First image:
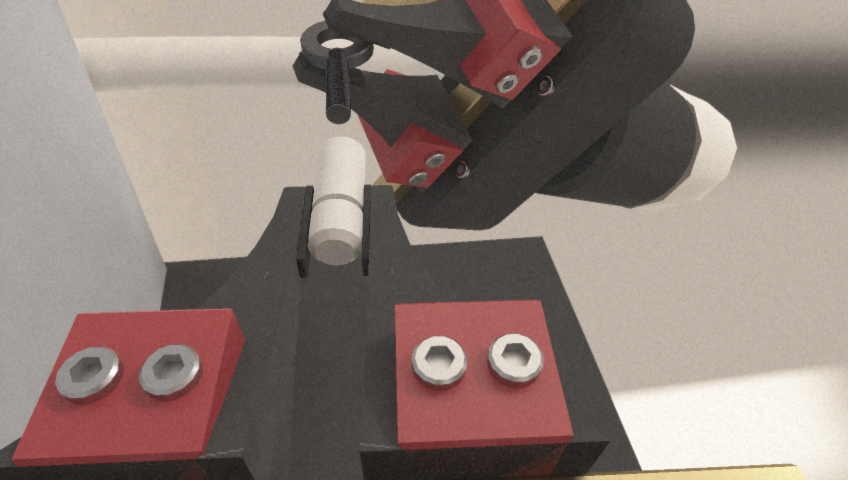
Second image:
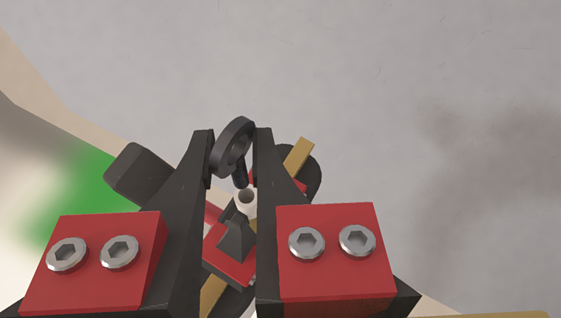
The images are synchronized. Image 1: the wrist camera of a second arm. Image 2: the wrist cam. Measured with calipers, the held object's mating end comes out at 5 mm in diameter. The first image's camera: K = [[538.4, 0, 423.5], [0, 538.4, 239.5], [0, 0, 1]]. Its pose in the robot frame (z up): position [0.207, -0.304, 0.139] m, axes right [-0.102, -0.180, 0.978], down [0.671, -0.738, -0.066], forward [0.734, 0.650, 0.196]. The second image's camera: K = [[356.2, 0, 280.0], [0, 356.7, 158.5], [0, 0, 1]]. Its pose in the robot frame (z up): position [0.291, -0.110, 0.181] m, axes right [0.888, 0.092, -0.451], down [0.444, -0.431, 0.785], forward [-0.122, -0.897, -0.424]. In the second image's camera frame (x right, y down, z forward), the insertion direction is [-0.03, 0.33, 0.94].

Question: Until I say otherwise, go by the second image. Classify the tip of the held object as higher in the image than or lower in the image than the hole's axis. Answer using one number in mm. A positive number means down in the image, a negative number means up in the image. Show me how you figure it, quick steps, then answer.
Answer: Leading end at [241, 182], hole at [246, 195]
Gap along the axis ≈ 10.2 mm
Pushed straight in, it lands at [243, 190]
Its miss has a component of 5.3 px up in the image
Scale that way ≈ 2.88 px/mm
Offset = 5.3 / 2.88 = 1.8 mm
Answer: -1.8
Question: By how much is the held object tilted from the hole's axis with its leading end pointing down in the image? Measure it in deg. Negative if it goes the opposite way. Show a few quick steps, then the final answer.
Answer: Leading end at [241, 182]
30 mm back along its center line: [230, 139]
If it were straight, that would be at [232, 148]
The difference has a component of 9.4 px up in the image
At about 3.97 px/mm, that's 9.4 / 3.97 = 2.4 mm
Its tail end leans asin(2.4 / 30) = 5° that way, so its leading end points down in the image
Answer: +5
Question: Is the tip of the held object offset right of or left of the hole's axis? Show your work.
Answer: Leading end at [241, 182], hole at [246, 195]
Gap along the axis ≈ 10.2 mm
Pushed straight in, it lands at [243, 190]
Its miss has a component of 2.8 px left
Scale that way ≈ 2.95 px/mm
Offset = 2.8 / 2.95 = 0.9 mm
Answer: Left
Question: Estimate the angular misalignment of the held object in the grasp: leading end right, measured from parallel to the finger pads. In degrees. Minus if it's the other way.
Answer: 0
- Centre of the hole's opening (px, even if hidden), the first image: [342, 155]
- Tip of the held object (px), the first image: [338, 115]
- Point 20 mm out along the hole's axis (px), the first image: [346, 94]
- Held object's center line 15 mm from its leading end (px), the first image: [337, 70]
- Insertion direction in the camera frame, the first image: [0.05, 0.74, -0.67]
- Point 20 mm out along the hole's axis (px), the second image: [242, 179]
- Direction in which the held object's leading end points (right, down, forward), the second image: [-0.01, 0.40, 0.92]
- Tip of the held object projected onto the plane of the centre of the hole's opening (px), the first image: [335, 147]
